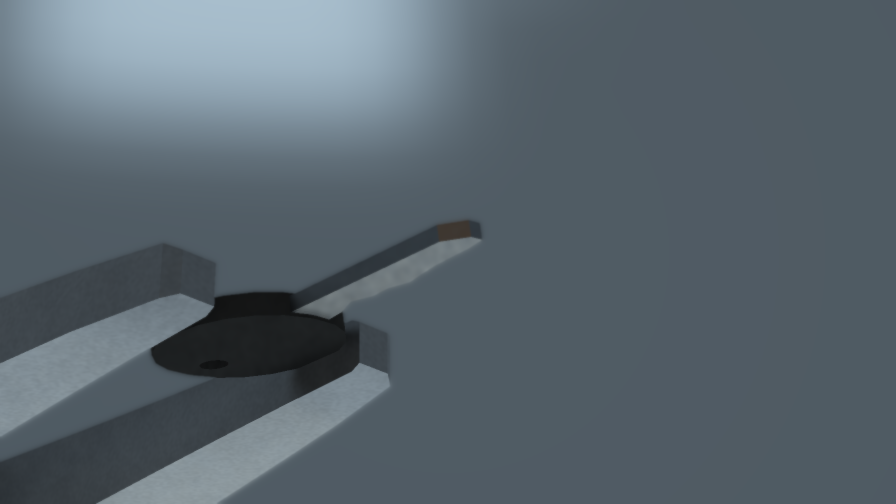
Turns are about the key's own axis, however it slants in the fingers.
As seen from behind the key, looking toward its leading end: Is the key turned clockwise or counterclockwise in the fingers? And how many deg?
10° clockwise
